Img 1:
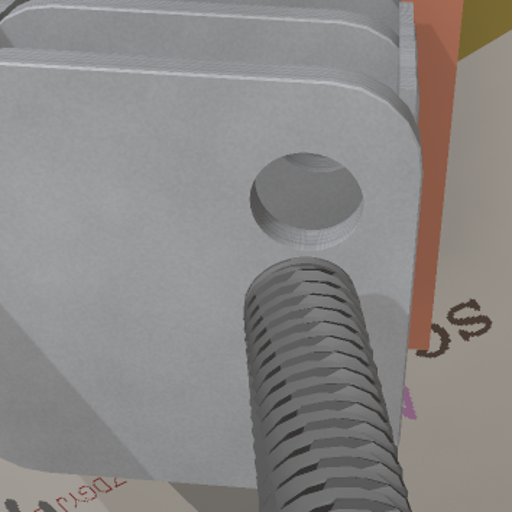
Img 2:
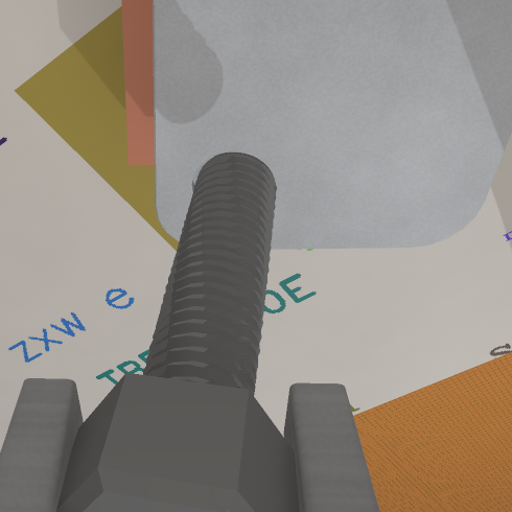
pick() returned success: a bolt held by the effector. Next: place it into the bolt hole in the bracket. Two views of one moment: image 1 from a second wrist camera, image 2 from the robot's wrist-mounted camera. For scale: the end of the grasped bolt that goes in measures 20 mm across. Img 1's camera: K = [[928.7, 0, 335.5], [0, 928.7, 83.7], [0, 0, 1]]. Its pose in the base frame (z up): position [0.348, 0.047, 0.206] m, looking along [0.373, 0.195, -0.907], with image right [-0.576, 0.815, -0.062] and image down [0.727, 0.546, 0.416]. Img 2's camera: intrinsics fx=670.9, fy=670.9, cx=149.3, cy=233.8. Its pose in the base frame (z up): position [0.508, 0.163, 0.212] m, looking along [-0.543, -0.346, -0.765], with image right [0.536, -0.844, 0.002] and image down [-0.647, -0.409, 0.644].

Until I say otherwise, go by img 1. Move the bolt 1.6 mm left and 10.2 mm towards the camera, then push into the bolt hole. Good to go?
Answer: Not yet. Swing the bolt's back end 11.9 degrees left, pivoting on its tip. Then make that move, and slide it straight in.
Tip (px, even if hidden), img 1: (300, 300)
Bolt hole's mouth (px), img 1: (306, 203)
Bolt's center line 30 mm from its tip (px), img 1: (322, 438)
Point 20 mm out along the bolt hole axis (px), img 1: (295, 269)
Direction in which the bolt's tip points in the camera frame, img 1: [-0.14, -0.45, 0.88]
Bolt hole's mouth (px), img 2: (229, 184)
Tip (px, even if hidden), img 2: (236, 184)
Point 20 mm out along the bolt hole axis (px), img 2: (237, 231)
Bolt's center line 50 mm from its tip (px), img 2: (208, 331)
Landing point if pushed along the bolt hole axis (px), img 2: (230, 152)
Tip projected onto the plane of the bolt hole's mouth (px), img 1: (307, 250)

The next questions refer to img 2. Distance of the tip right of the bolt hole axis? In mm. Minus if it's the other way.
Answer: 1.5

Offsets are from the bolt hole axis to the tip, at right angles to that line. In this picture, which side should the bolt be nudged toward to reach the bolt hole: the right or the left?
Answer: It should be nudged toward the left.
